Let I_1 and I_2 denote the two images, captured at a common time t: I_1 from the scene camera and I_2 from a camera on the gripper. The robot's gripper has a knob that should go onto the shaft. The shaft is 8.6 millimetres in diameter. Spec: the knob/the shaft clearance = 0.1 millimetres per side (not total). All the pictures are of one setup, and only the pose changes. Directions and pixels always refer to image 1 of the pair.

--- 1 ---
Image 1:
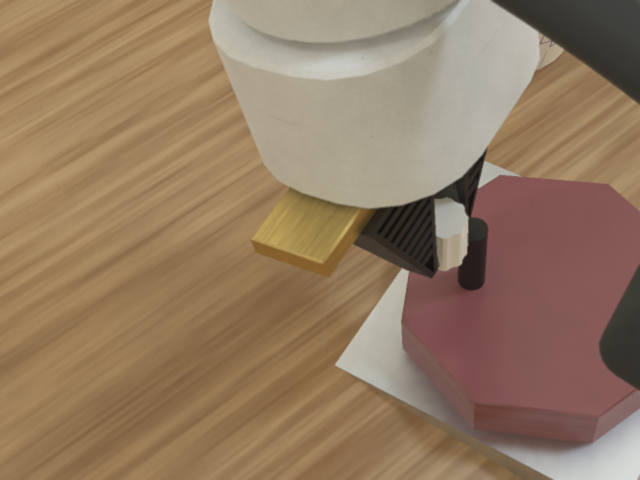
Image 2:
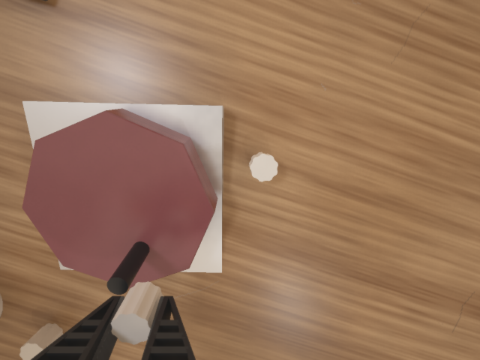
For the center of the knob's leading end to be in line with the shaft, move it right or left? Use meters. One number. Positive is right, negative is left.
+0.0089
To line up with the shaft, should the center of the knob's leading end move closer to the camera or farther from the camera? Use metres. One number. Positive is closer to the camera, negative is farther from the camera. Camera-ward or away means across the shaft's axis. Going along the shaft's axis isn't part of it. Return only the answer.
-0.0083
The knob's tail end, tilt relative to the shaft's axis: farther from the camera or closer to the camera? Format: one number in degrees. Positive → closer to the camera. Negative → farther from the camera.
0
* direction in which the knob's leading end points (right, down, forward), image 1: [0.09, 0.58, 0.81]

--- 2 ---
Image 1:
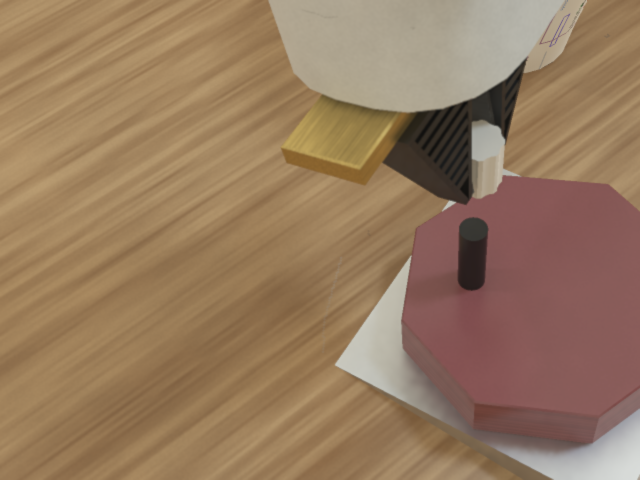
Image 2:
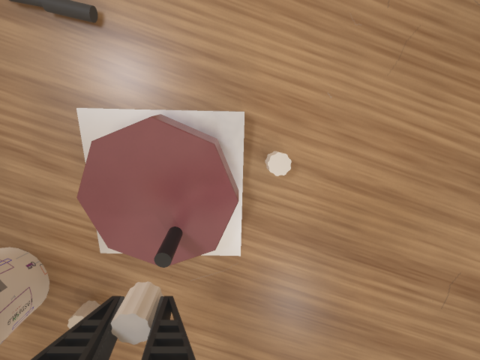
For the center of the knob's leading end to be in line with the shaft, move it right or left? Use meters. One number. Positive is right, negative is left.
0.0000
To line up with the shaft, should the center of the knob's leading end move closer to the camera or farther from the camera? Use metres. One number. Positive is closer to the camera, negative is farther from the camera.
0.0000
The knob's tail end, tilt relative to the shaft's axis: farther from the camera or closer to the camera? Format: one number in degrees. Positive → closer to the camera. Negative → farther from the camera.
0
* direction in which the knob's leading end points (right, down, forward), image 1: [0.09, 0.58, 0.81]

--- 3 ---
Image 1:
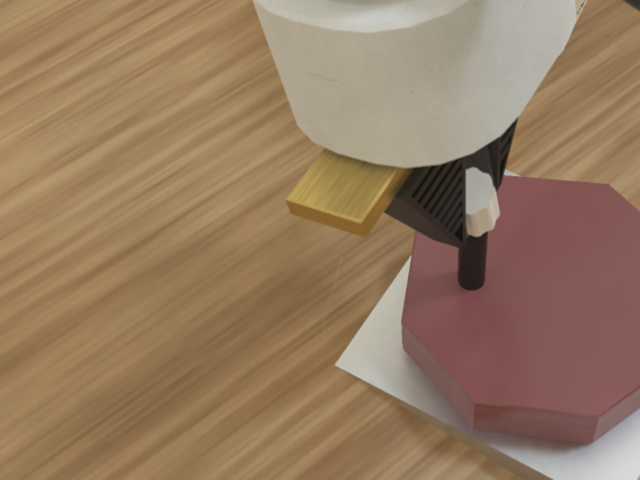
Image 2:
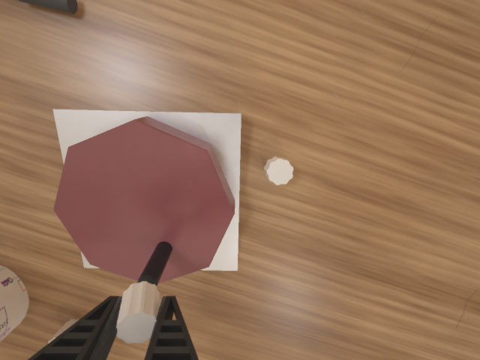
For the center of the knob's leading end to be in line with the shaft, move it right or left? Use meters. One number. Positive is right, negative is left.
-0.0001
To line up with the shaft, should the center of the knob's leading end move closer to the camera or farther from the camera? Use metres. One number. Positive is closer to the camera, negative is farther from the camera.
-0.0001
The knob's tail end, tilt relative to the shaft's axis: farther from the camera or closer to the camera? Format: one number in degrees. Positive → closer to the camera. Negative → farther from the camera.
+14
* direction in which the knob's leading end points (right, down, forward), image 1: [0.22, 0.37, 0.90]

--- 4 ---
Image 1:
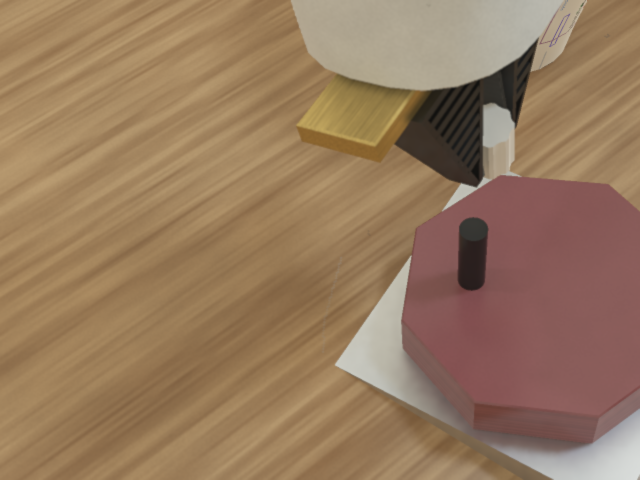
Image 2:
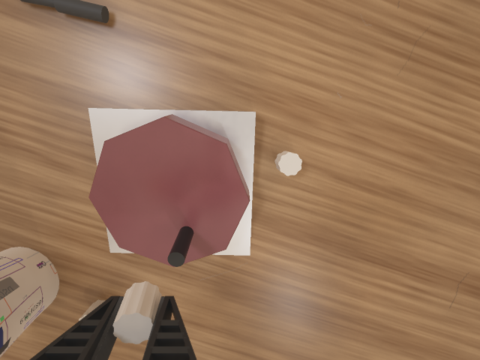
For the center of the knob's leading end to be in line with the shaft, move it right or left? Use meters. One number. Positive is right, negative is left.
-0.0032
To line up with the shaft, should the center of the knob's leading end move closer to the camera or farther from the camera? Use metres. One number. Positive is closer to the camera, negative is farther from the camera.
+0.0068
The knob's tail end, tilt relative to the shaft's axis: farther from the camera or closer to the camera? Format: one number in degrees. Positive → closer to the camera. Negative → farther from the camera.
+7
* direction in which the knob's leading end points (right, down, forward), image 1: [0.15, 0.48, 0.87]

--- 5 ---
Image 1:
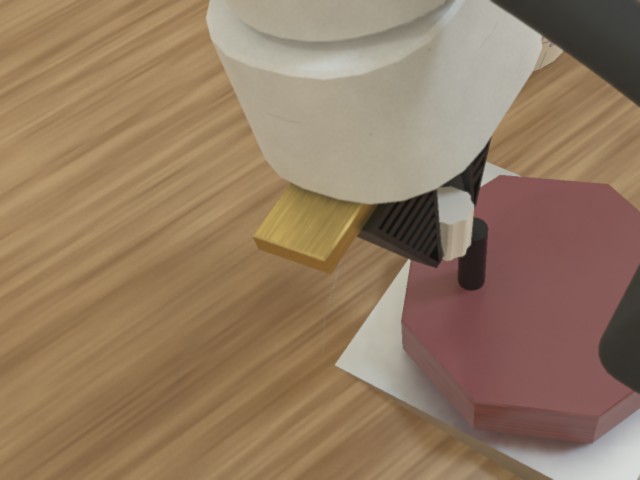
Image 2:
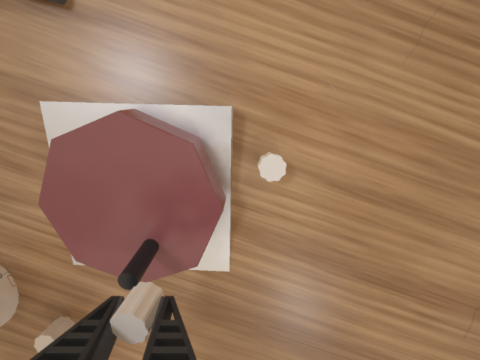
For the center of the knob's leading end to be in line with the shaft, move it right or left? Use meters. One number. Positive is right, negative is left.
+0.0079
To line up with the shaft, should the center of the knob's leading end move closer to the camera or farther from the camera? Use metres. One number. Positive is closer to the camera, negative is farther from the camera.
-0.0068
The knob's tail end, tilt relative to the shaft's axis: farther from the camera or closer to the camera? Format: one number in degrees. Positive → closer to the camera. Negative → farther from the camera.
-4
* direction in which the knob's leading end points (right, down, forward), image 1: [0.04, 0.63, 0.78]

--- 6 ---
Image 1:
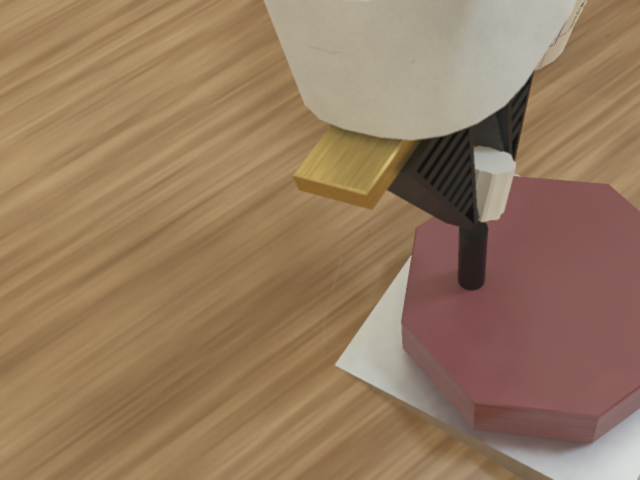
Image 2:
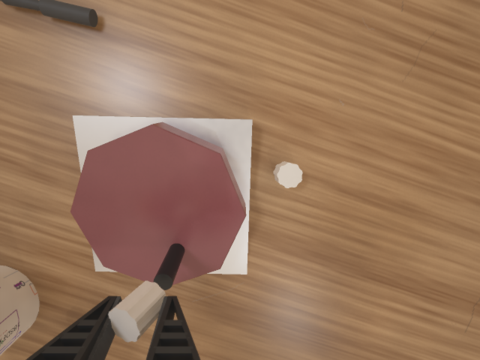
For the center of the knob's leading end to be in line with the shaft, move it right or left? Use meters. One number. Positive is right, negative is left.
-0.0012
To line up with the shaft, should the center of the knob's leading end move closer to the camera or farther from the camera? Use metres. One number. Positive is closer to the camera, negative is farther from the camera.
+0.0005
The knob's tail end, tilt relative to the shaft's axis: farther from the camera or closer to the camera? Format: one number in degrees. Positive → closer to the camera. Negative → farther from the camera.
-19
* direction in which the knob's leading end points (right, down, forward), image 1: [-0.11, 0.80, 0.60]
